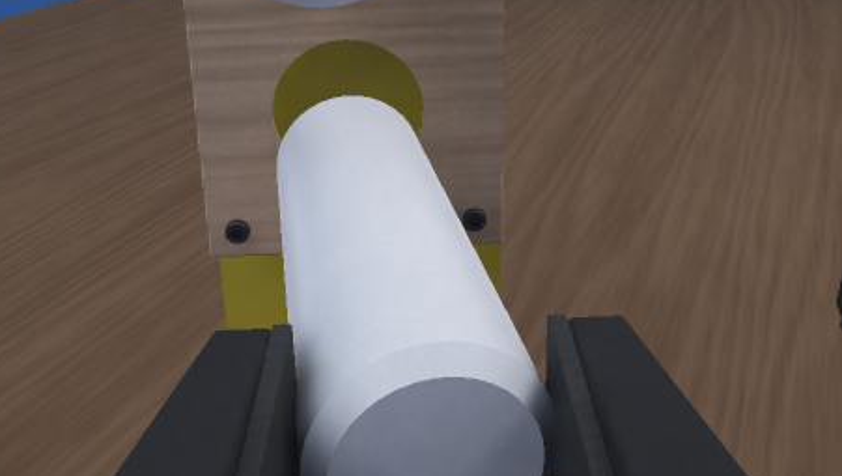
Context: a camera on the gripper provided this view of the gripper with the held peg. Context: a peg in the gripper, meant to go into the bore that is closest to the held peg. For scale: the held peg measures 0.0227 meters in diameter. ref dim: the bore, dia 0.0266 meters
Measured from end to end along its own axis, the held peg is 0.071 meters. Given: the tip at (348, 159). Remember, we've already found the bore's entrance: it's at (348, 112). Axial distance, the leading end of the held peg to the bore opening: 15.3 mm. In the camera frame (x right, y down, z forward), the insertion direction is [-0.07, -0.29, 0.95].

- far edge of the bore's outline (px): (344, 181)
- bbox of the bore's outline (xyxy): [272, 39, 423, 181]
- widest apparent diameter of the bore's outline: 152 px
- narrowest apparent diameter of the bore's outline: 141 px
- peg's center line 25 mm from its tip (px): (368, 228)
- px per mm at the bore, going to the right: 5.7
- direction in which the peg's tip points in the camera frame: [-0.20, -0.27, 0.94]
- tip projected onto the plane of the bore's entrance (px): (350, 125)
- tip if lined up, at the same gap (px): (346, 145)
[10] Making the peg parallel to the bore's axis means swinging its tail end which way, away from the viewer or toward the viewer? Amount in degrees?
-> 1° away
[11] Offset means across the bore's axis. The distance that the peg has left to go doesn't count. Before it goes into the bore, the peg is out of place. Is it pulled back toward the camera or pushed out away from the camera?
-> Pushed out
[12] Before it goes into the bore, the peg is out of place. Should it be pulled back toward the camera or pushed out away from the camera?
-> Pulled back
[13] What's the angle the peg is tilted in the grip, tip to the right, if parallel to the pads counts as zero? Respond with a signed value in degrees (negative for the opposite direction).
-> -10
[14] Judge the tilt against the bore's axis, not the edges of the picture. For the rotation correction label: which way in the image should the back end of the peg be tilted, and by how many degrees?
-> Left, 7°
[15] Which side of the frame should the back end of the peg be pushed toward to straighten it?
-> Left
